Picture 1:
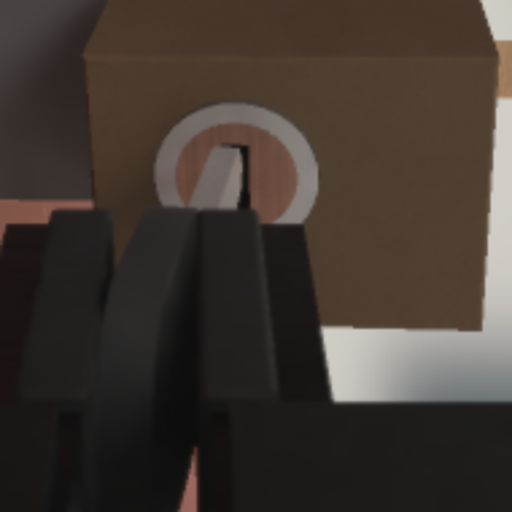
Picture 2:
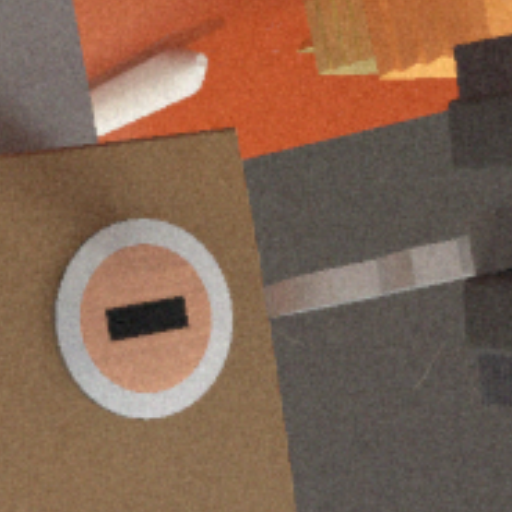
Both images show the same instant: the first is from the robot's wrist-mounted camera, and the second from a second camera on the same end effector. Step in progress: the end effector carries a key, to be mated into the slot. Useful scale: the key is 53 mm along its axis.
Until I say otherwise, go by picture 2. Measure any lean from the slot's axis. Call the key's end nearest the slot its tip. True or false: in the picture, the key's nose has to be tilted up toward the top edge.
True
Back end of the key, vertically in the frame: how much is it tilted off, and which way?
4°, up
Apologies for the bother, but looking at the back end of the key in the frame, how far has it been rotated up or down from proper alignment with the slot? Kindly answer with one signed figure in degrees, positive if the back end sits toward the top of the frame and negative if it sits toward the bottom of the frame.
+4°
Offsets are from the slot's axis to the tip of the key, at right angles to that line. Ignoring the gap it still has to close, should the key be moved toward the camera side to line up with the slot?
Yes
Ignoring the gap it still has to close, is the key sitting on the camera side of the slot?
No
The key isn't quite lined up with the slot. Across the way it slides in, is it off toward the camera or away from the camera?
away
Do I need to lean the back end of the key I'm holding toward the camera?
Yes.
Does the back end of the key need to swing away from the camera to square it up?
No
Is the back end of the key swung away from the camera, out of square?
Yes
